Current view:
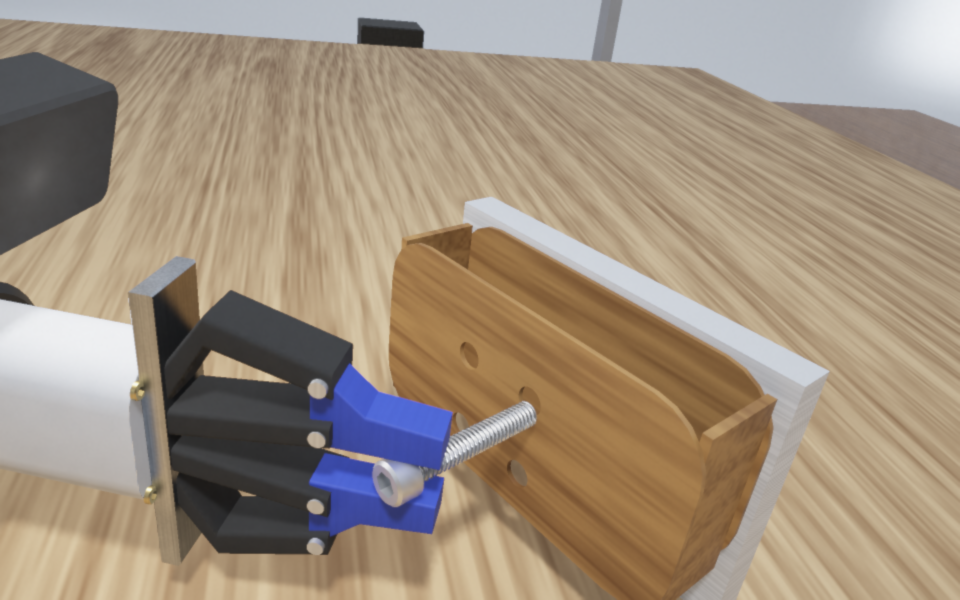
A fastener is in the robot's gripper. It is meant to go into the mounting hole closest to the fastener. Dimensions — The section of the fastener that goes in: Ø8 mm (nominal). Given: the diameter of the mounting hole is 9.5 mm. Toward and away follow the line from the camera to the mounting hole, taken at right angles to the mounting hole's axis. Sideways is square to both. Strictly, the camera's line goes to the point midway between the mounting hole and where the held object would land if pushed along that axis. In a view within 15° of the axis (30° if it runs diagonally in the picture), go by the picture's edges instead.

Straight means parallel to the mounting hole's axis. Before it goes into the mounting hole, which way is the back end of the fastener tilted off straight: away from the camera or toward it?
The back end is tilted 2.3° toward the camera.

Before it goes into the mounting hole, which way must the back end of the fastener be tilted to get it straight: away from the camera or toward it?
The back end must be tilted 2.3° away from the camera.

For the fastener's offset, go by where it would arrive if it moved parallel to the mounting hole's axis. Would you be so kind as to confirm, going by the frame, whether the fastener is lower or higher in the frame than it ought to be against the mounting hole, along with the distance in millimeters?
Lower, 3 mm

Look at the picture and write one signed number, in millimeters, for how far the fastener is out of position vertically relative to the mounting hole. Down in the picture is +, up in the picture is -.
+3 mm
